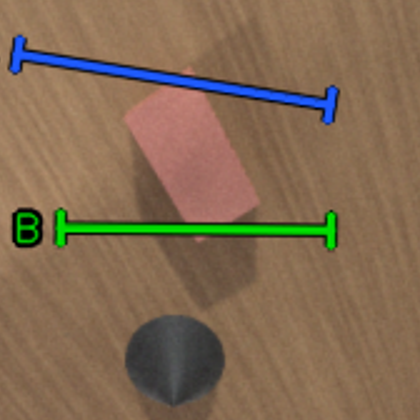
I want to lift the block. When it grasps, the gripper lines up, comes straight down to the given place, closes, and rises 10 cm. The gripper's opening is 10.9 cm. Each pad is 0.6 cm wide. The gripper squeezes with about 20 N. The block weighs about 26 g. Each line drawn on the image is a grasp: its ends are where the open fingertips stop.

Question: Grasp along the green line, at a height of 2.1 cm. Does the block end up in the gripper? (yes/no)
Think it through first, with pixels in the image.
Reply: Open fingertips: (60, 227) and (331, 230)
Way in: clear.
Between the pads: nothing. They close 0.2 cm short of it.
Answer: no
